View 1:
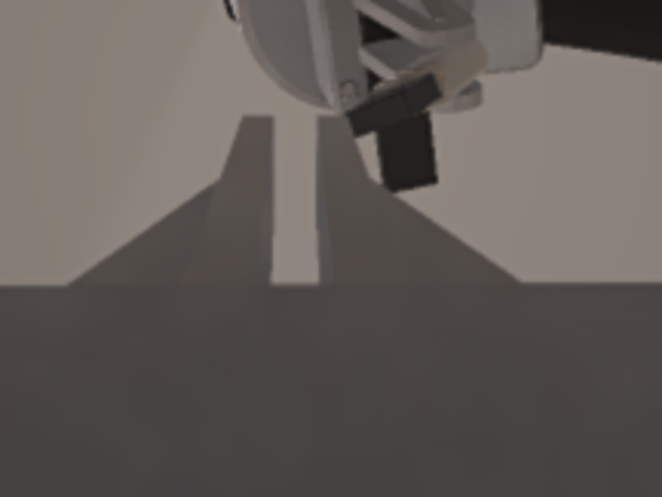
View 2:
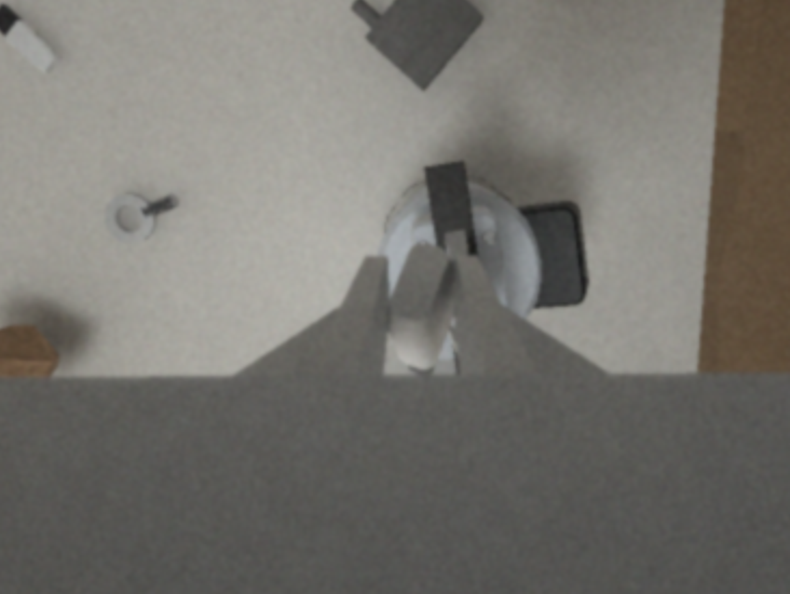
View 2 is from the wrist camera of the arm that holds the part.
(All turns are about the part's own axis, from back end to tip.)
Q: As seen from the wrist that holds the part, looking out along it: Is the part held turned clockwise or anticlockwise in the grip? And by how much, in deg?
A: Clockwise, 20 deg

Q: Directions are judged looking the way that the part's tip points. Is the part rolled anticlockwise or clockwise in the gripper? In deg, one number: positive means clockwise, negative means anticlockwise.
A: 20

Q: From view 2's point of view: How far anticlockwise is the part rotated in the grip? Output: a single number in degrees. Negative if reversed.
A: -20
